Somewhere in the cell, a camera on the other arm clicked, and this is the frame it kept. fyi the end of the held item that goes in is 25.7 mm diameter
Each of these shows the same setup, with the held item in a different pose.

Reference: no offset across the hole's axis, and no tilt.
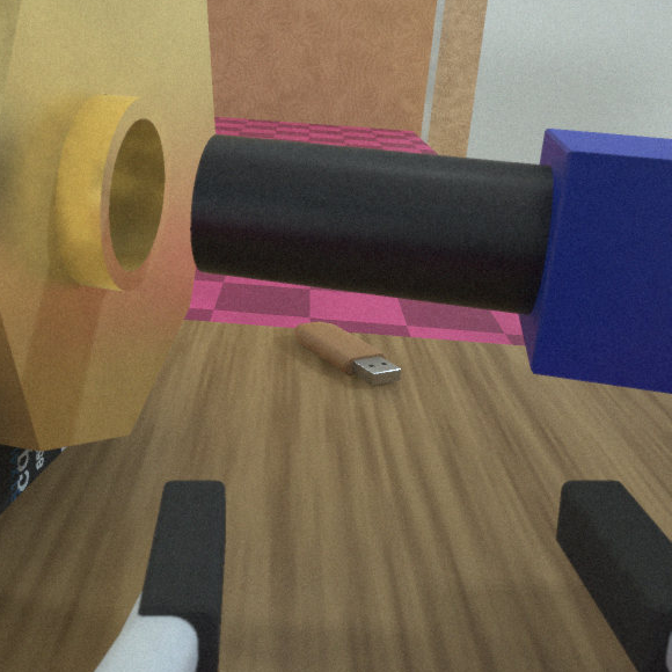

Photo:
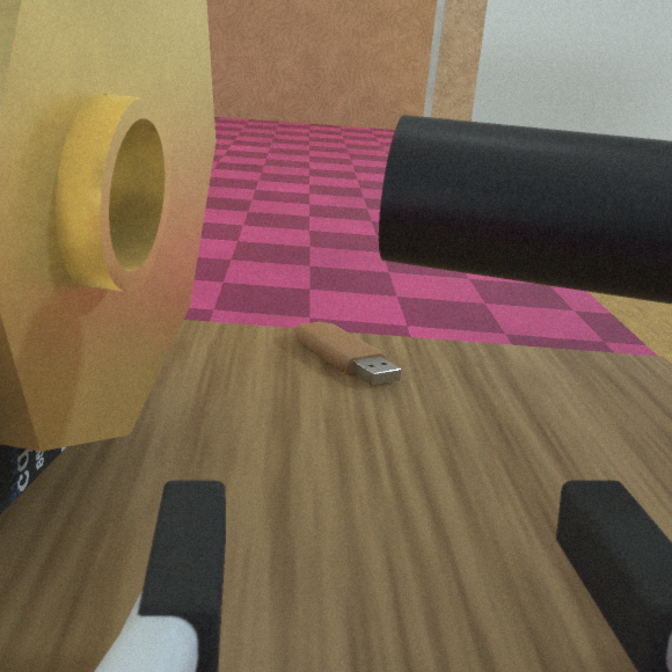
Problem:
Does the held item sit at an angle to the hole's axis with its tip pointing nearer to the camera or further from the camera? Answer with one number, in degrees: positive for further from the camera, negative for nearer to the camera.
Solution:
6
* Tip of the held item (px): (394, 188)

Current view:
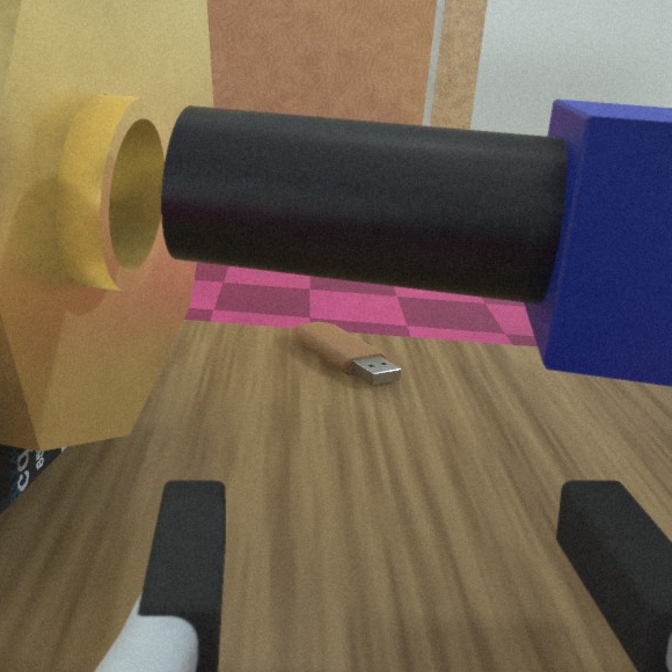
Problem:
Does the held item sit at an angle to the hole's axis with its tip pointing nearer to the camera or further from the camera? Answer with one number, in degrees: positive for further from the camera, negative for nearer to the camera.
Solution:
-1
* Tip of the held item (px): (185, 183)

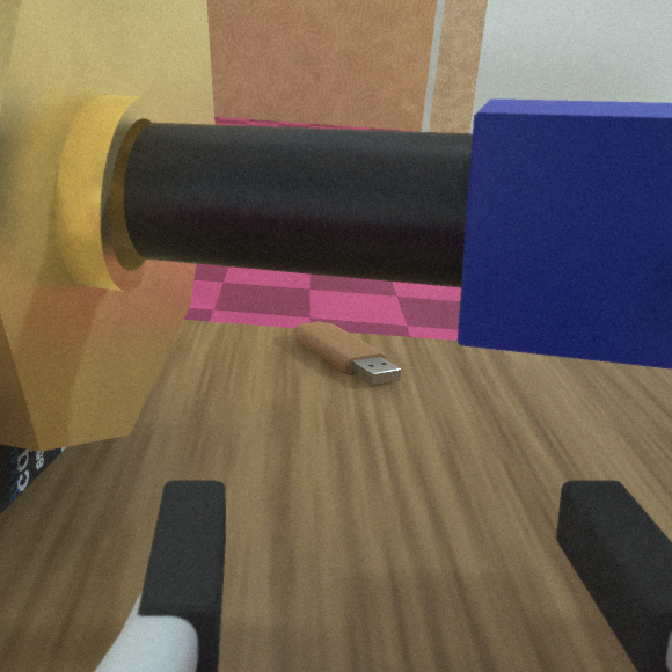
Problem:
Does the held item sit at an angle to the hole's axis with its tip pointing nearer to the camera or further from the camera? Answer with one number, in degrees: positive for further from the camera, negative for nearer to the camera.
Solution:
6
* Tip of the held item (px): (155, 191)

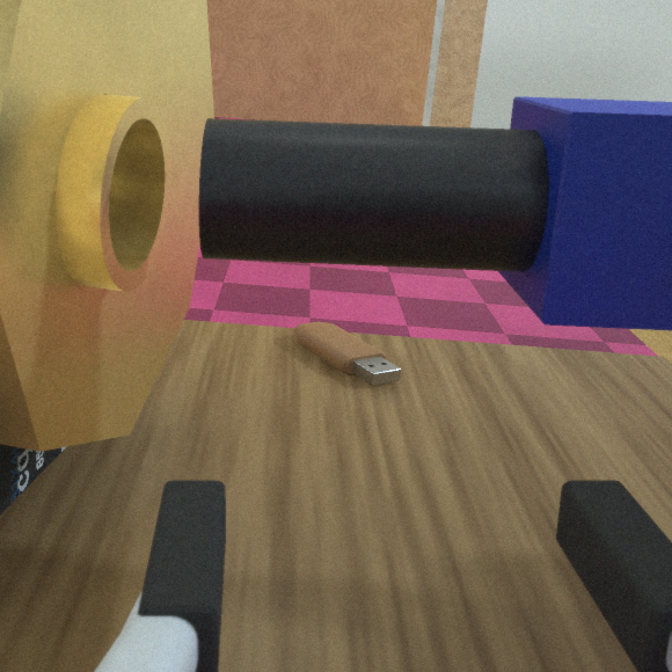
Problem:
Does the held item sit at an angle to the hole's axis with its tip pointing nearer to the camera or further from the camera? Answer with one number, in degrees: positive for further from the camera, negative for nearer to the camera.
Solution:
-10
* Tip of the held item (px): (206, 189)

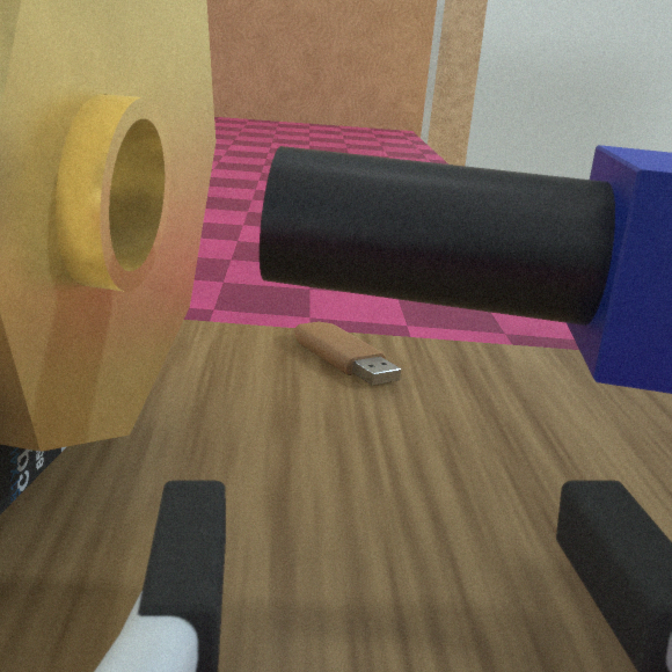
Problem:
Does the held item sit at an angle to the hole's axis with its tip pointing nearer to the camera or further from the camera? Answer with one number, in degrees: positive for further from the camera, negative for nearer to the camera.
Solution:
-2
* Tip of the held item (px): (273, 213)

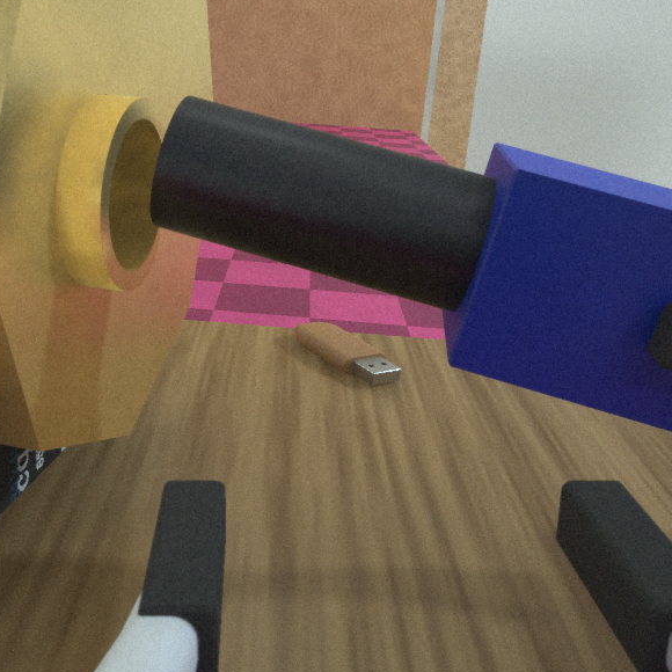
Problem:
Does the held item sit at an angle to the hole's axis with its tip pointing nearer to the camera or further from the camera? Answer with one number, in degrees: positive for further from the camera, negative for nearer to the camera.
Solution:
-5
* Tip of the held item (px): (174, 161)
